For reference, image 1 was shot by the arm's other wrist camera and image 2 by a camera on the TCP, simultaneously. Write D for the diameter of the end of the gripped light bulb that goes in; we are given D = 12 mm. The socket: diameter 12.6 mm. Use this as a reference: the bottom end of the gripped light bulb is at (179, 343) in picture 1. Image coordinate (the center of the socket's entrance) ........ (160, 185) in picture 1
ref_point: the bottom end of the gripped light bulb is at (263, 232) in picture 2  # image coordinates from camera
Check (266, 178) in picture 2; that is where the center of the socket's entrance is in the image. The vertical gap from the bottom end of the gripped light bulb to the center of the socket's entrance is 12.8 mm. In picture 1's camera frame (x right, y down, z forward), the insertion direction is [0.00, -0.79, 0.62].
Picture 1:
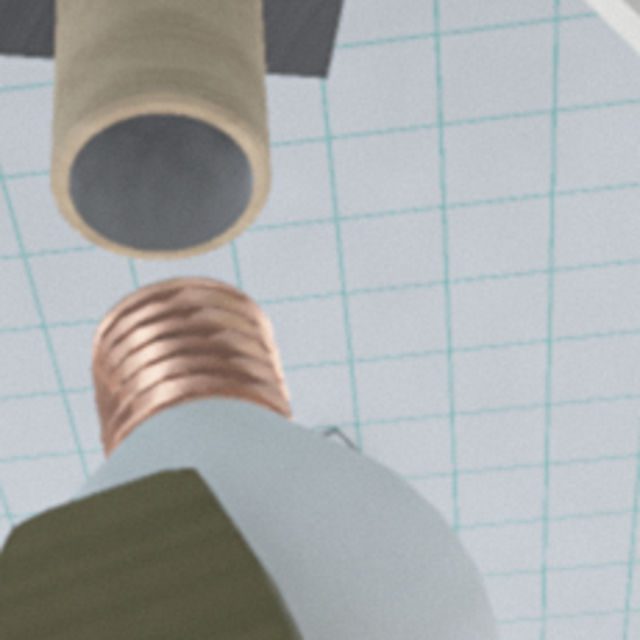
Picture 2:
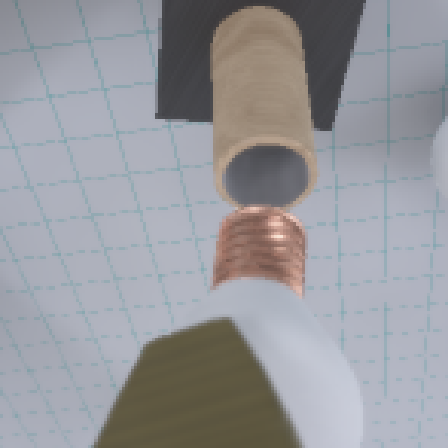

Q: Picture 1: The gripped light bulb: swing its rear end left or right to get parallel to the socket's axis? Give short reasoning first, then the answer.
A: Leading end at (179, 343)
10 mm back along its center line: (201, 451)
If it were straight, that would be at (182, 464)
The difference has a component of 19.6 px right
At about 16.47 px/mm, that's 19.6 / 16.47 = 1.2 mm
Its rear end leans asin(1.2 / 10) = 7° that way, so its leading end points left
So: Left
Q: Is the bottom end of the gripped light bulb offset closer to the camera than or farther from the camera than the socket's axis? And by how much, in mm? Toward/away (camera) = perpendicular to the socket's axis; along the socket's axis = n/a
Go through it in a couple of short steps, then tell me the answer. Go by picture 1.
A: Picture 1: leading end at (179, 343), socket at (160, 185)
Picture 2: leading end at (263, 232), socket at (266, 178)
Let g be the gap along the axis, d the offset away from picture 1's camera, and s the offset to the right in picture 1
s ≈ 1.1 mm
In picture 1 it looks 10.1 mm out along the axis: 0.67 g + 0.74 d = 10.1
In picture 2 it looks 7.0 mm out along the axis: 0.67 g - 0.74 d - 0.07 s = 7.0
Solving: g = 12.8 mm, d = 2.0 mm
So: Farther, 2.0 mm
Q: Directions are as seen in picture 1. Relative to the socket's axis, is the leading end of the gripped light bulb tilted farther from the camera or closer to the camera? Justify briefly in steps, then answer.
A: If it were straight, the gripped light bulb would be seen about 47° from end-on
It's seen about 41° from end-on
Its rear end leans 47 - 41 = 6° closer to the camera, so its leading end points farther from the camera
So: Farther
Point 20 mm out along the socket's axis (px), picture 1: (163, 408)
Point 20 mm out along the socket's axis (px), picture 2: (273, 282)
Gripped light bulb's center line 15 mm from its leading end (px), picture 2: (253, 326)
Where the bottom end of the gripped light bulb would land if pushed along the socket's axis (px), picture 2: (258, 168)
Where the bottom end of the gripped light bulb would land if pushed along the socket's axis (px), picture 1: (177, 206)
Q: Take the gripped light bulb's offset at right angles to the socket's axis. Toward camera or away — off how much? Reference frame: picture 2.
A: 2.1 mm toward the camera.
